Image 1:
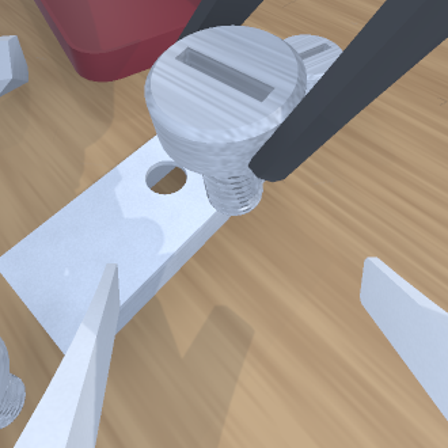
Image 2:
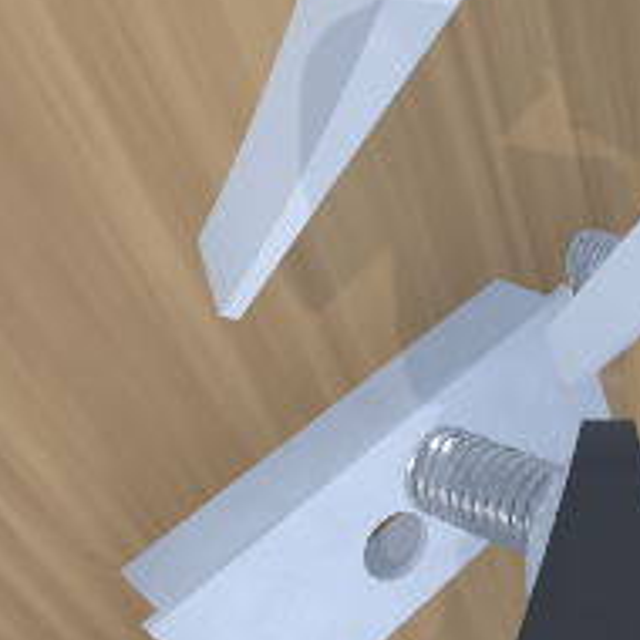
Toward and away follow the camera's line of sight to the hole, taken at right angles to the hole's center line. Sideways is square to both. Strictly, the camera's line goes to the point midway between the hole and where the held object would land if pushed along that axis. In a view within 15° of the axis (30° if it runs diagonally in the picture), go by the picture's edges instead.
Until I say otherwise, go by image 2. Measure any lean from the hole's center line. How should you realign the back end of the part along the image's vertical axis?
Tilt it down
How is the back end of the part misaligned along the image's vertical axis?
Tilted up
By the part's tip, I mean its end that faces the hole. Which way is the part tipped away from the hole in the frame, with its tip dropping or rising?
dropping
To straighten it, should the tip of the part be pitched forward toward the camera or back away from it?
The tip should be pitched back away from the camera.
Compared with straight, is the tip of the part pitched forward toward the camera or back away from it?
The tip is pitched forward toward the camera.
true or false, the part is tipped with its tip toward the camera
true
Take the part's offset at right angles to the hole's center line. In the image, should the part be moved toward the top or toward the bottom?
Bottom
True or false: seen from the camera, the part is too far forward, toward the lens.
True
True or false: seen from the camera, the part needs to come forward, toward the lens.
False
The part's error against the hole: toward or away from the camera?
Toward
